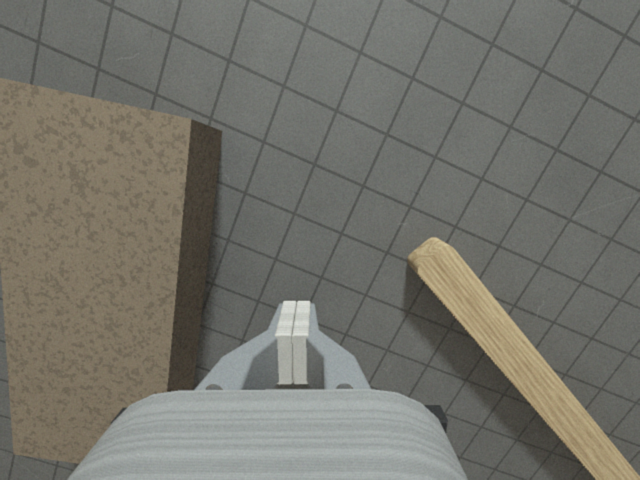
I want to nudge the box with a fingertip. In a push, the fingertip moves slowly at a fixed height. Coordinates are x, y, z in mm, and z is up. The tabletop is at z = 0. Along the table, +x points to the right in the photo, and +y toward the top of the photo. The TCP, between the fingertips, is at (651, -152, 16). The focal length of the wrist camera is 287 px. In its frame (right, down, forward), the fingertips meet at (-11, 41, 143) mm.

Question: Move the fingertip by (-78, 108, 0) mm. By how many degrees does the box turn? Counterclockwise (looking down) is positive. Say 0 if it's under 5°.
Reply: 26
